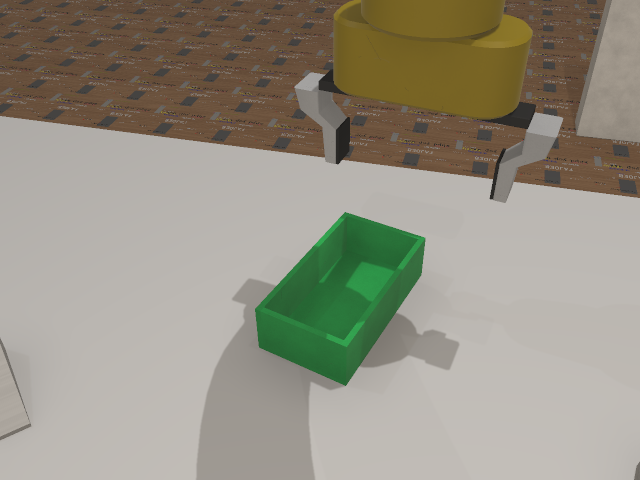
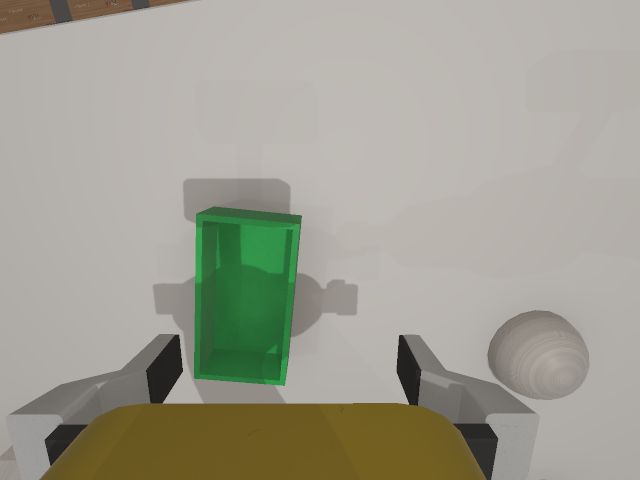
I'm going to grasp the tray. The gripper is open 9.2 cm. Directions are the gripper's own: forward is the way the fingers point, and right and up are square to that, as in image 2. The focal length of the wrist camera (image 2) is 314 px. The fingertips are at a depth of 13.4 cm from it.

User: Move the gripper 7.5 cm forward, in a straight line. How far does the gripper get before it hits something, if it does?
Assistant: All the way
